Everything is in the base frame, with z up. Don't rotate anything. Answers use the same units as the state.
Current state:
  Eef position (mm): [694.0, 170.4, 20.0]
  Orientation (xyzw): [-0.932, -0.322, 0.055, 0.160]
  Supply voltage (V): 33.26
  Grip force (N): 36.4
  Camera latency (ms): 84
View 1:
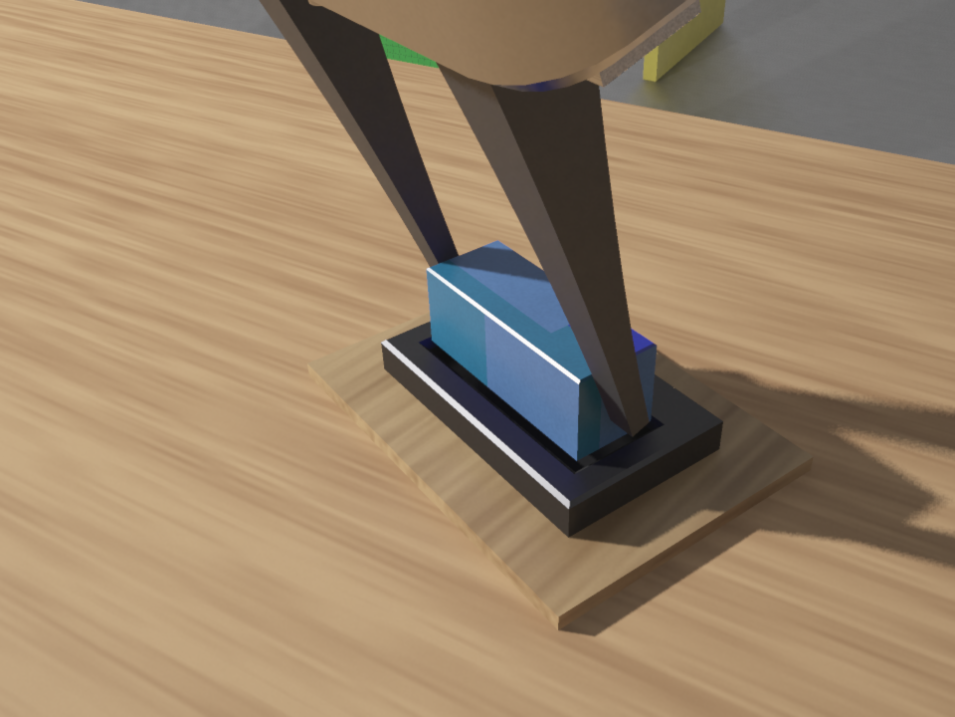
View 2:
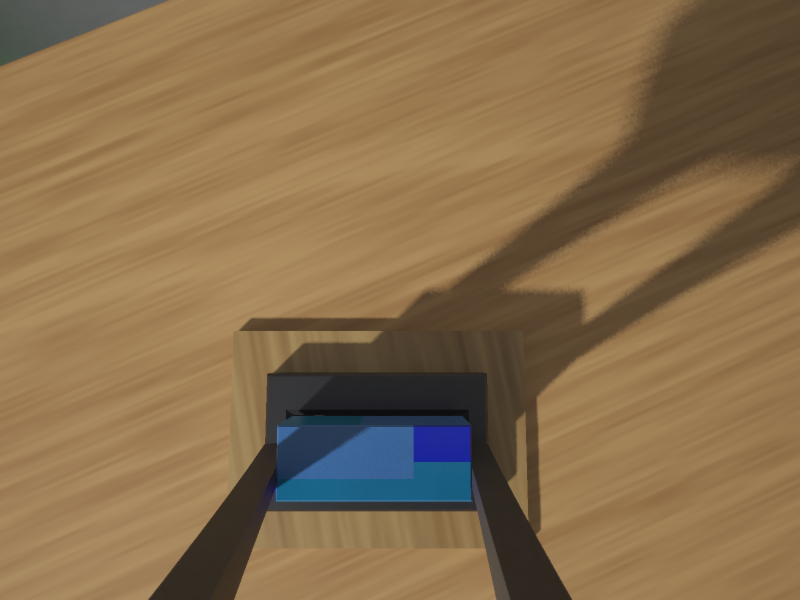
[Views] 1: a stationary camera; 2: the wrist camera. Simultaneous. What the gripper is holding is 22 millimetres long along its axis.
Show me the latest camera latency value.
84 ms

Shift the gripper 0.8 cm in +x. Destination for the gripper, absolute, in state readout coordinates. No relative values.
[702.0, 170.4, 20.0]
